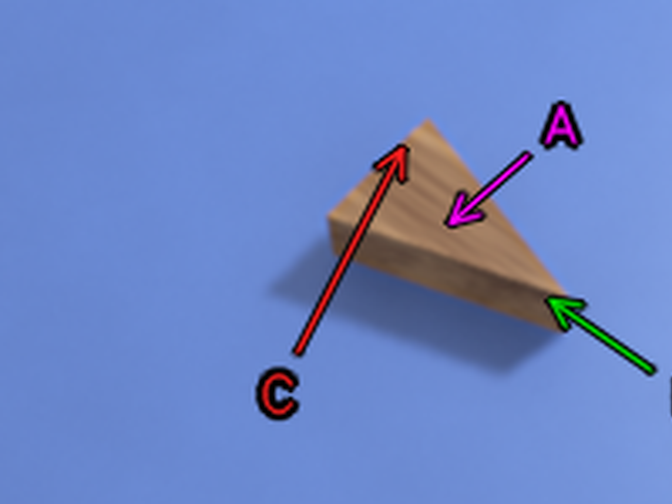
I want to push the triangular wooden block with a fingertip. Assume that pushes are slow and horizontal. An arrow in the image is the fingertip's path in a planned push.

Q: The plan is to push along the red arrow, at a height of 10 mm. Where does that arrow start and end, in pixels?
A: From (297, 352) to (402, 149)

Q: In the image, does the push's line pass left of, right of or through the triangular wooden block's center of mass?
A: Left of it

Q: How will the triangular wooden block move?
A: It slides, and turns clockwise by about 65° (seen from above).
